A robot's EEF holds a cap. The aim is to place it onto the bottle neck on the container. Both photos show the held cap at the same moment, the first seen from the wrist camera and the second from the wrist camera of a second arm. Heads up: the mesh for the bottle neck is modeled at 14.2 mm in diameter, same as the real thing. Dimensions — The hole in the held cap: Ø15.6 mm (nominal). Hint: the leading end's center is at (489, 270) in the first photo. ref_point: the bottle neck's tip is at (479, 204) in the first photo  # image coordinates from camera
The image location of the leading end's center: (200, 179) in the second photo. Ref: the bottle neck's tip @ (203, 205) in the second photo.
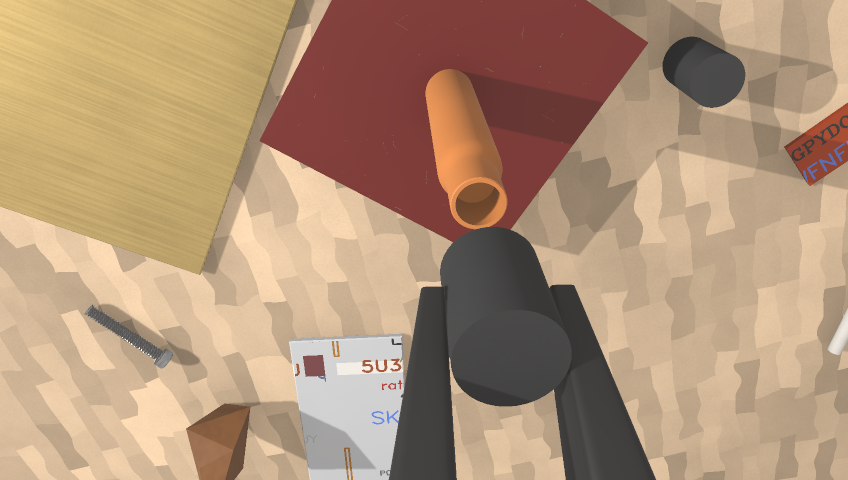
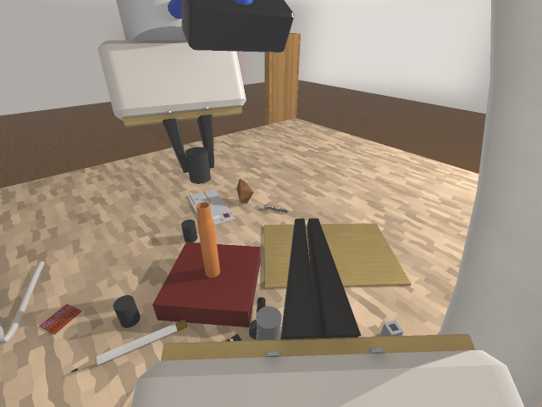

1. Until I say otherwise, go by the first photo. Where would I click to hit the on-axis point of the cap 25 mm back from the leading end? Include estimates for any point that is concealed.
(507, 343)

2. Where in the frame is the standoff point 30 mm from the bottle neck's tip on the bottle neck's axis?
(495, 265)

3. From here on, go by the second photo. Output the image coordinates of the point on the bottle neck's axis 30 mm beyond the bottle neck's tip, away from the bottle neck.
(199, 180)

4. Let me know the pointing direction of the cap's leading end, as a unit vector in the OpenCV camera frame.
[-0.01, 0.85, 0.53]

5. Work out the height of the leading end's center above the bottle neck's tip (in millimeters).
30.4 mm

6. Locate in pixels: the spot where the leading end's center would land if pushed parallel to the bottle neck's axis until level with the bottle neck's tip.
(204, 204)

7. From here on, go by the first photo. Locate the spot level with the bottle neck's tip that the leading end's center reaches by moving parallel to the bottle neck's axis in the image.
(473, 207)

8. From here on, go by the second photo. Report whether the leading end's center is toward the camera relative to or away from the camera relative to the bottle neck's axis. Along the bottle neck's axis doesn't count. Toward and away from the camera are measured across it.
Away

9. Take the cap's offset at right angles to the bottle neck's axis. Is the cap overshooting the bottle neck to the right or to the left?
right

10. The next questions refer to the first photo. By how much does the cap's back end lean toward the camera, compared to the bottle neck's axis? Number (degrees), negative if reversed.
0
